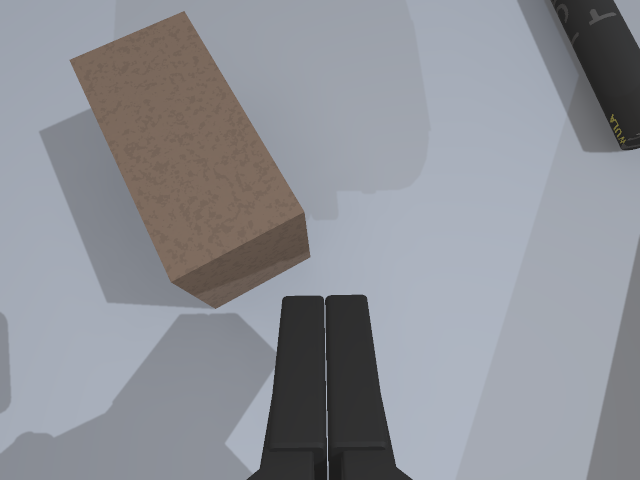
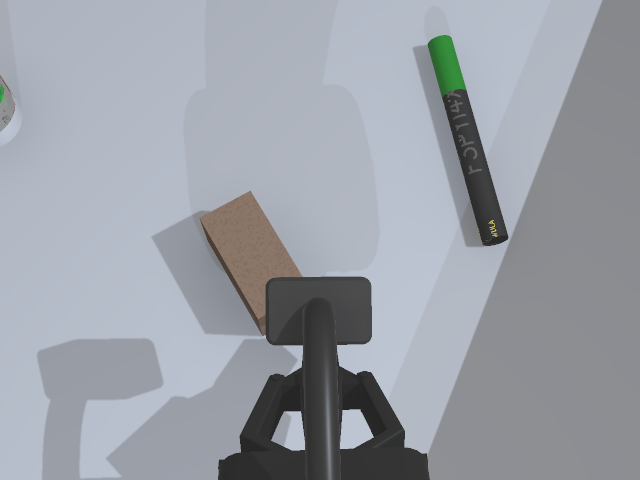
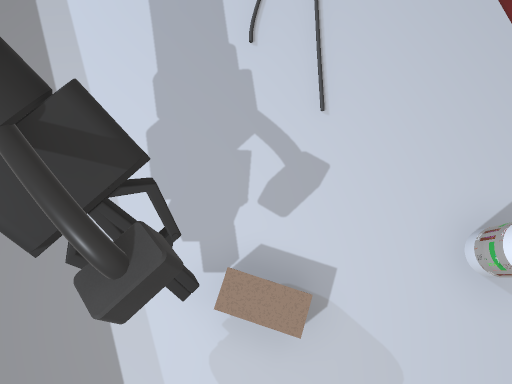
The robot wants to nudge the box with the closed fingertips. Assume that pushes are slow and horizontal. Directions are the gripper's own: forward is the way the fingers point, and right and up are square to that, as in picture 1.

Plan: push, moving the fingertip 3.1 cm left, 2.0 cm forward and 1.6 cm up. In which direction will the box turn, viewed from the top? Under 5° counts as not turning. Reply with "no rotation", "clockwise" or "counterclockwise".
clockwise

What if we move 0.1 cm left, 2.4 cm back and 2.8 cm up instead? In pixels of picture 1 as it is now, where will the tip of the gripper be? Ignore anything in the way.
[314, 312]
